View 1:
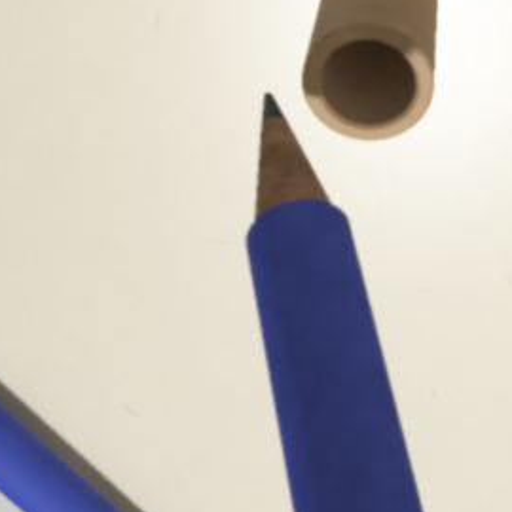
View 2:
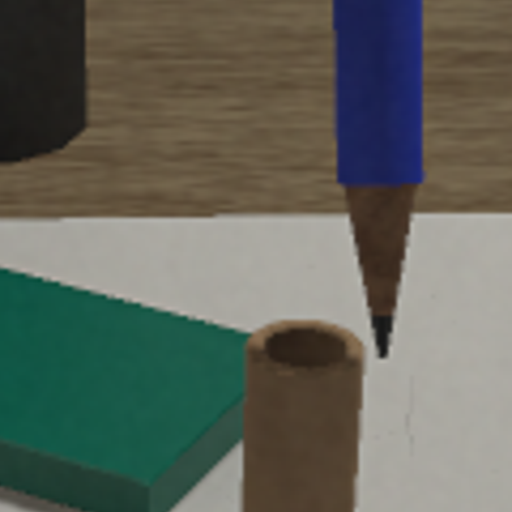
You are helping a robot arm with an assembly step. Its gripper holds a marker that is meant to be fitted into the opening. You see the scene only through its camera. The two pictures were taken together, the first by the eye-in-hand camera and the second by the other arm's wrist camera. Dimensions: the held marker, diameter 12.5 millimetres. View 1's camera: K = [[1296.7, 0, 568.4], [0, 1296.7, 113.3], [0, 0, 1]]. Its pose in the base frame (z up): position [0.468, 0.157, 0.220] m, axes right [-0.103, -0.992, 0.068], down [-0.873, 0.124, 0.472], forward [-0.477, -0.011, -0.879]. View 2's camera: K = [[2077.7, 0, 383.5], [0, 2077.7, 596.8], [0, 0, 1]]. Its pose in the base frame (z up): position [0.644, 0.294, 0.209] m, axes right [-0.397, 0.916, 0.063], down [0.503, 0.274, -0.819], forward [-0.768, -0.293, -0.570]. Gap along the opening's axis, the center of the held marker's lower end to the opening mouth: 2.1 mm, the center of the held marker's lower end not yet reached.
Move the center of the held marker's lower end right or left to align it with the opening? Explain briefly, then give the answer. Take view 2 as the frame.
Leading end at (382, 357), opening at (305, 345)
Gap along the axis ≈ 2.1 mm
Pushed straight in, it lands at (381, 370)
Its miss has a component of 77.3 px right
Scale that way ≈ 6.72 px/mm
Offset = 77.3 / 6.72 = 11.5 mm
=> Left

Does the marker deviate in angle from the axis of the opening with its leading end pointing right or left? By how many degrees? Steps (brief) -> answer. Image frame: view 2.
Leading end at (382, 357)
50 mm back along its center line: (377, 3)
If it were straight, that would be at (406, 25)
The difference has a component of 28.1 px left
At about 7.28 px/mm, that's 28.1 / 7.28 = 3.9 mm
Its rear end leans asin(3.9 / 50) = 4° that way, so its leading end points right
=> Right, 4 degrees

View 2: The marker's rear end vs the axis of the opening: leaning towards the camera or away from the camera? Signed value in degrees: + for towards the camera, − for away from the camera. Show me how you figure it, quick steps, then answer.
If it were straight, the marker would be seen about 62° from end-on
It's seen about 83° from end-on
Its rear end leans 83 - 62 = 21° away from the camera, so its leading end points towards the camera
=> -21

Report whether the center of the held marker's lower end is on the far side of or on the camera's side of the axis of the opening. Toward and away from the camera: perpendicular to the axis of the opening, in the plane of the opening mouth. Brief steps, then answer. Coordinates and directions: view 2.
View 2: leading end at (382, 357), opening at (305, 345)
View 1: leading end at (268, 95), opening at (368, 84)
Let g be the gap along the axis, d the offset away from view 2's camera, and s the offset to the right in view 2
s ≈ 11.5 mm
In view 2 it looks -1.1 mm out along the axis: 0.88 g + 0.47 d - 0.01 s = -1.1
In view 1 it looks -12.8 mm across the axis (right is positive): 0.65 d - 0.76 s = -12.8
Solving: g = 2.2 mm, d = -6.2 mm
=> Camera's side

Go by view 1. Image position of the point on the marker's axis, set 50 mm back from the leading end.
(335, 406)

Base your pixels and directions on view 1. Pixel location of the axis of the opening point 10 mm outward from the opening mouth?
(362, 120)

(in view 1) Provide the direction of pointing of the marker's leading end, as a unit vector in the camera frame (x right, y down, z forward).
[-0.30, -0.67, 0.68]

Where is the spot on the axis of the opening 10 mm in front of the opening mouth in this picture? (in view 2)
(308, 285)

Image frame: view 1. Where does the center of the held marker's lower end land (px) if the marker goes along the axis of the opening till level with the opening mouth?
(270, 88)

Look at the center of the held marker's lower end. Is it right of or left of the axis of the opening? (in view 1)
Left

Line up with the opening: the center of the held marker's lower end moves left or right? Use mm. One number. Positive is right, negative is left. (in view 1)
12.5
